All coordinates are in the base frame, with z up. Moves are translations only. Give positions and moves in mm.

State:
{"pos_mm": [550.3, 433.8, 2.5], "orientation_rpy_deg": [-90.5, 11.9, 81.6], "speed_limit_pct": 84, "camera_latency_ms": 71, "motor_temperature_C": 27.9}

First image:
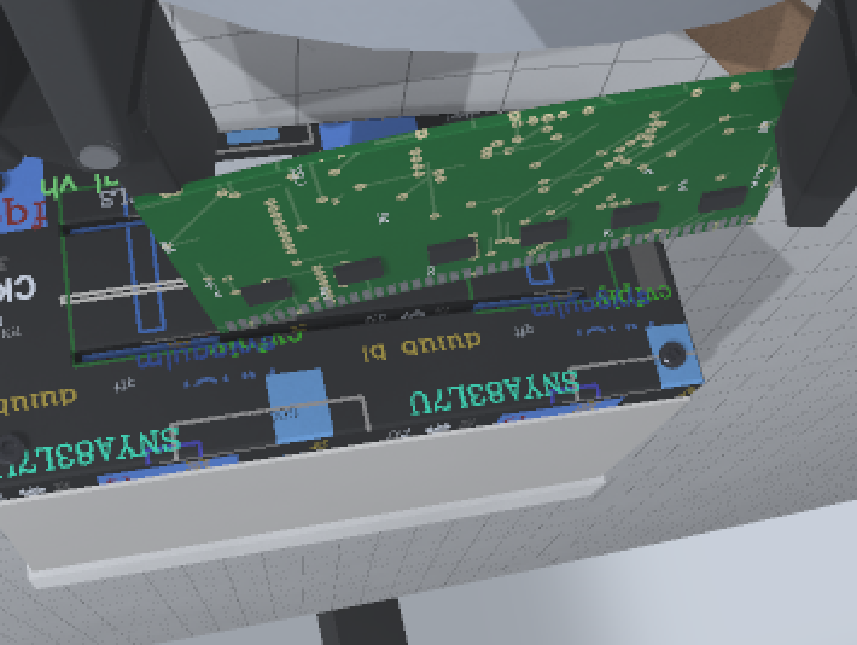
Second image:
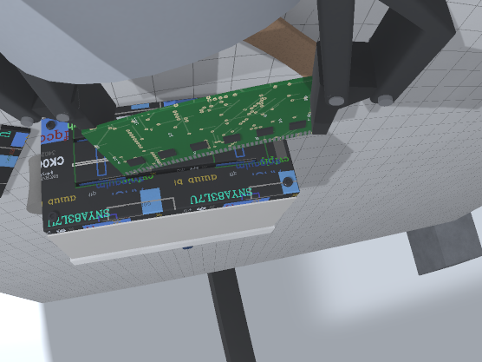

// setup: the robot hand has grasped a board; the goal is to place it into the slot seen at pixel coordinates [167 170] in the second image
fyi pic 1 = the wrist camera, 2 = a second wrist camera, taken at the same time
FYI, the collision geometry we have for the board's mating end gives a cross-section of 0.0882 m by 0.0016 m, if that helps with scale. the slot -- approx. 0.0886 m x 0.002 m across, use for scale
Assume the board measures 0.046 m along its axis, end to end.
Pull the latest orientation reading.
[-90.5, 11.9, 81.6]
